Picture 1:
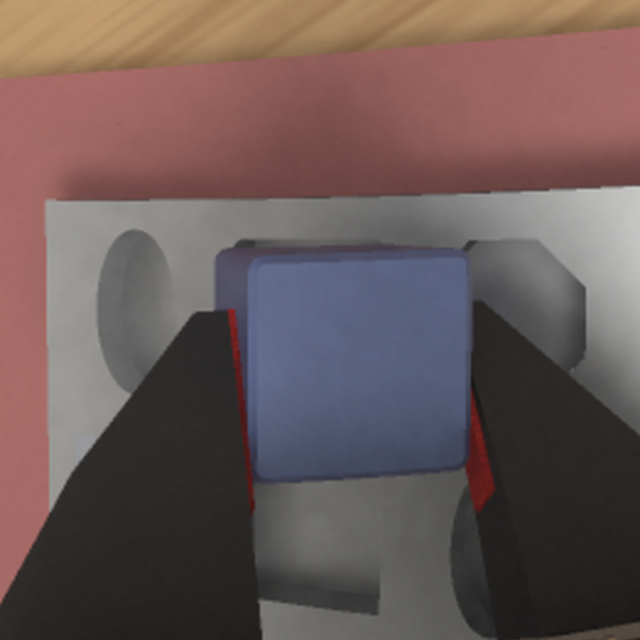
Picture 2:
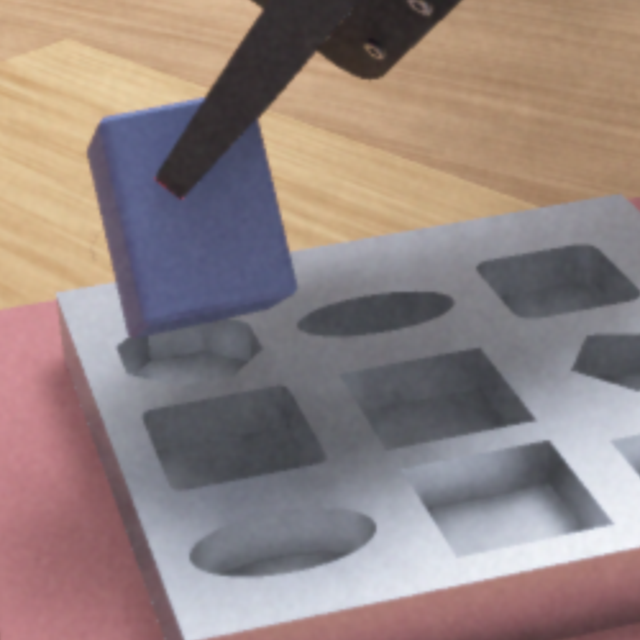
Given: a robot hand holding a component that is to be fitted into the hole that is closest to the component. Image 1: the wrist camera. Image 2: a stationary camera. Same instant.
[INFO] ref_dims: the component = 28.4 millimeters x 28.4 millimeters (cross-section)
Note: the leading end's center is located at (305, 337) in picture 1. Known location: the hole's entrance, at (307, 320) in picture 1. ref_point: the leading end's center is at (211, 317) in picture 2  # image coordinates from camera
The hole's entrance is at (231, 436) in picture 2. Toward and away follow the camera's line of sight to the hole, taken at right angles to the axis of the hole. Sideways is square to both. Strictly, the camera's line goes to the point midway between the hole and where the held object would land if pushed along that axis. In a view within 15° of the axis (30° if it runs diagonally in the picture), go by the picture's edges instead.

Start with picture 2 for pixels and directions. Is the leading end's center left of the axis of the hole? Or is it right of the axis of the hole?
Left
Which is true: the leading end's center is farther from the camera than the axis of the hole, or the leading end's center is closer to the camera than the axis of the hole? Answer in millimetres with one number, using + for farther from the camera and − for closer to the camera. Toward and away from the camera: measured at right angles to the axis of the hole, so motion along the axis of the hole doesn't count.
7.7
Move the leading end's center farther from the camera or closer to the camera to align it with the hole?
Closer
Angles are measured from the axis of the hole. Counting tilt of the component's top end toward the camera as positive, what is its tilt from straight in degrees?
-32.3°
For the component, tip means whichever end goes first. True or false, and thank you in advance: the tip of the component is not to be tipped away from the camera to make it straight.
False
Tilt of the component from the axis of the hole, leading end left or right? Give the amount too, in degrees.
8.3° right
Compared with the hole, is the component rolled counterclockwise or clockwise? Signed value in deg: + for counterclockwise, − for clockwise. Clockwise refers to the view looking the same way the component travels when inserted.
0.0
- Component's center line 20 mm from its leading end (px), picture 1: (333, 351)
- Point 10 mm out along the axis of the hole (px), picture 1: (285, 328)
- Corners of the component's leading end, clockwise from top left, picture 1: (220, 254), (386, 249), (386, 415), (220, 423)
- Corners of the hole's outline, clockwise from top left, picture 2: (139, 411), (286, 383), (330, 461), (172, 493)
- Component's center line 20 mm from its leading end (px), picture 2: (187, 210)
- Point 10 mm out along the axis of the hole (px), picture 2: (228, 389)
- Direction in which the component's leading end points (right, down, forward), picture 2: [0.22, 0.97, -0.09]
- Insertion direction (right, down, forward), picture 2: [0.07, 0.89, 0.45]
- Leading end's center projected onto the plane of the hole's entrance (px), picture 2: (219, 414)
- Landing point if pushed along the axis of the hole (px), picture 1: (350, 319)
